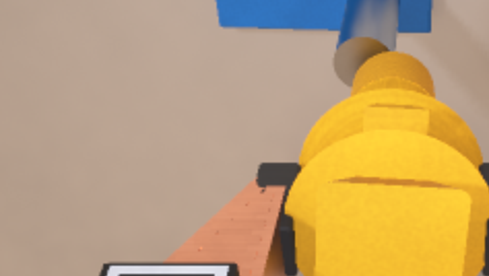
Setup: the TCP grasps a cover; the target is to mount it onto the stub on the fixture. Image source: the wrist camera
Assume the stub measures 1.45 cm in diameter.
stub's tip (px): [363, 64]
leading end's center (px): [393, 91]
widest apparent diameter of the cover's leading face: 82 px
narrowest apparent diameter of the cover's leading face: 77 px
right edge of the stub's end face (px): [393, 68]
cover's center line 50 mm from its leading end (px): [390, 183]
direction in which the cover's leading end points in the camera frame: [0.01, -0.43, 0.90]
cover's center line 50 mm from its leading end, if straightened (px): [380, 230]
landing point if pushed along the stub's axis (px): [393, 85]
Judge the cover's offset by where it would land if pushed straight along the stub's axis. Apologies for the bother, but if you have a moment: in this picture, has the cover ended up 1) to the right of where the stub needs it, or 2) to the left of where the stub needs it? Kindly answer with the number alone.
1
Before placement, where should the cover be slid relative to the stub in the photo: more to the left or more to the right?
It should be slid more to the left.
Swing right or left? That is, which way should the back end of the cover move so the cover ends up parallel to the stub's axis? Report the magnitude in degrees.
left, 0.8°
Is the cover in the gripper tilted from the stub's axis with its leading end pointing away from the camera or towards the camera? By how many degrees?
away, 11.9°
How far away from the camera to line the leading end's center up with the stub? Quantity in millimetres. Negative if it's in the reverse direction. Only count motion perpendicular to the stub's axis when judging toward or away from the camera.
-4.6
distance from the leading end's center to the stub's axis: 9.0 mm
